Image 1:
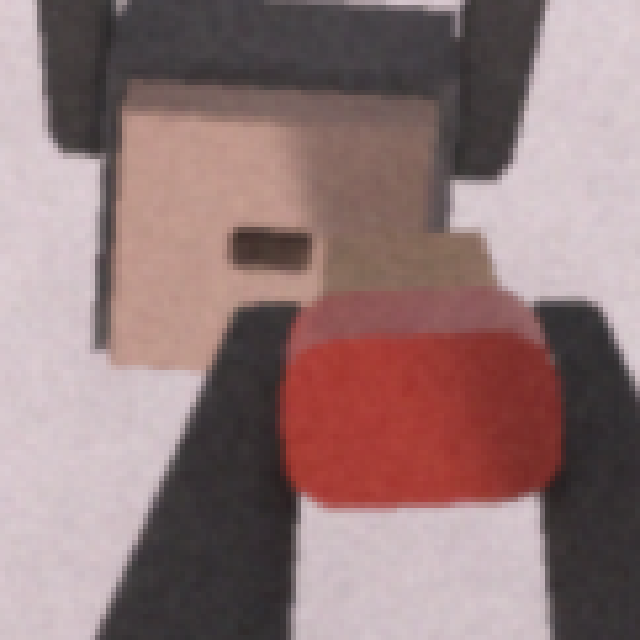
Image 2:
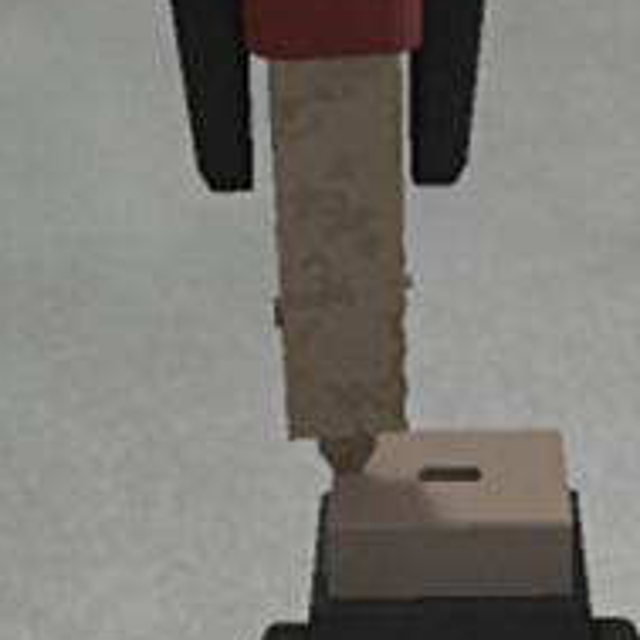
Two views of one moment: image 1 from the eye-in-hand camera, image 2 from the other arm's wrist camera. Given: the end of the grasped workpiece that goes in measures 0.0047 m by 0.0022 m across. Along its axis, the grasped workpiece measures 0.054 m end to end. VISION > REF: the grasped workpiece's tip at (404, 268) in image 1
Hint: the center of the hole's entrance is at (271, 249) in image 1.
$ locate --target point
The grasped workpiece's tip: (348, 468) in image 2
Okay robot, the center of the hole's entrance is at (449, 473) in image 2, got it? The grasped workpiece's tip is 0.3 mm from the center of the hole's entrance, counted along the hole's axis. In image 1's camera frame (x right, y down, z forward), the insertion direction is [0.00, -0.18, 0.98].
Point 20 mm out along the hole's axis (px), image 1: (258, 367)
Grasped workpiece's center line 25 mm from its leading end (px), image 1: (411, 327)
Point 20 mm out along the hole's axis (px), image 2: (447, 239)
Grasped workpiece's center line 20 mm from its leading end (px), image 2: (340, 258)
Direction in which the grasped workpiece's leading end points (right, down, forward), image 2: [-0.02, 0.83, 0.55]
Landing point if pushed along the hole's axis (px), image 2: (348, 471)
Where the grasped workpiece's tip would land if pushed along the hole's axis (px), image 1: (404, 266)
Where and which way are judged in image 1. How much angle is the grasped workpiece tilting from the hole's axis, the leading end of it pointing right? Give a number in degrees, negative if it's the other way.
0
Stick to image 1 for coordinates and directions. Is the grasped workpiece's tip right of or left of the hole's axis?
Right
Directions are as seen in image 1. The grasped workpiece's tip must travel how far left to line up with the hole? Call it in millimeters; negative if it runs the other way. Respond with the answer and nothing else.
8.0
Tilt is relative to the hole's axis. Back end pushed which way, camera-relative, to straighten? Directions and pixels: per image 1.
Away from the camera.
